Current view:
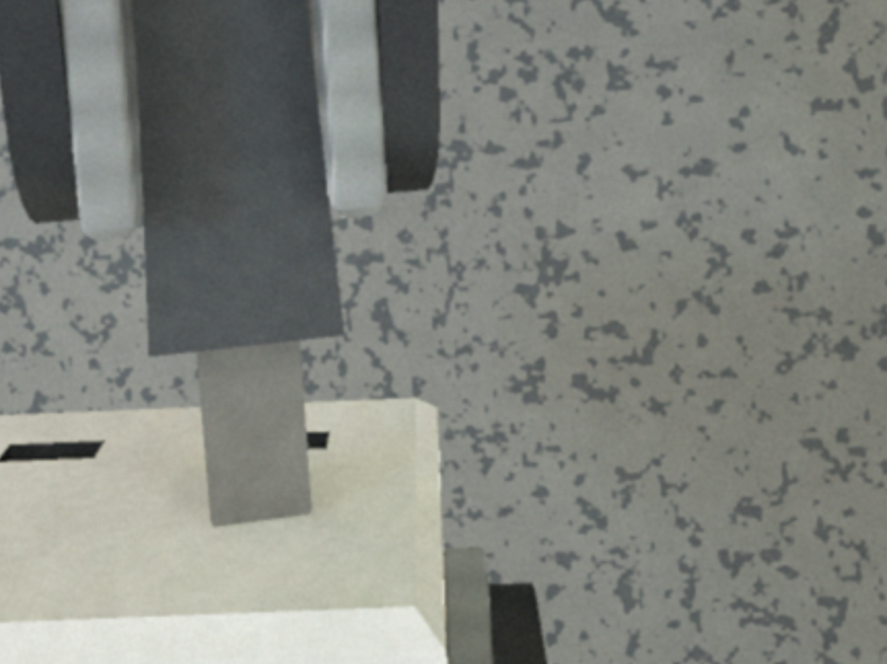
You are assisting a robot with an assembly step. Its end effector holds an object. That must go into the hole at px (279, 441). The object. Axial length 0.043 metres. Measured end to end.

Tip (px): [261, 513]
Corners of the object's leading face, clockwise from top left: [211, 512], [309, 498], [312, 514], [211, 528]
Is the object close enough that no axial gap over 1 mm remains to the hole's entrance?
Yes
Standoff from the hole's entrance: 0 mm
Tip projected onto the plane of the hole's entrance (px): [261, 516]
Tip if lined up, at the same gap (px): [279, 439]
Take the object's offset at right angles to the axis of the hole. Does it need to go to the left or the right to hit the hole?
right
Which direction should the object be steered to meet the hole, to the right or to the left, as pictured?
It should be steered to the right.
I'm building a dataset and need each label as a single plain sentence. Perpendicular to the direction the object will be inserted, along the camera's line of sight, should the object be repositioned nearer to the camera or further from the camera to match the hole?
It should be repositioned further from the camera.
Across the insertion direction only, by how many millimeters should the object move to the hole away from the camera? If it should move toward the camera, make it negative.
+8 mm
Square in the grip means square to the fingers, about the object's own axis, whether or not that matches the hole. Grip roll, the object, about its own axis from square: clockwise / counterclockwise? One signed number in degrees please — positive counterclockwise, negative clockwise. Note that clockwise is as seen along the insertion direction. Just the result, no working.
0.0
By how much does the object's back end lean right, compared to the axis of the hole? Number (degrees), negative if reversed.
-0.2
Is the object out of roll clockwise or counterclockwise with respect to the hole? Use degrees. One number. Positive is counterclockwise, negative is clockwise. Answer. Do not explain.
+10.2
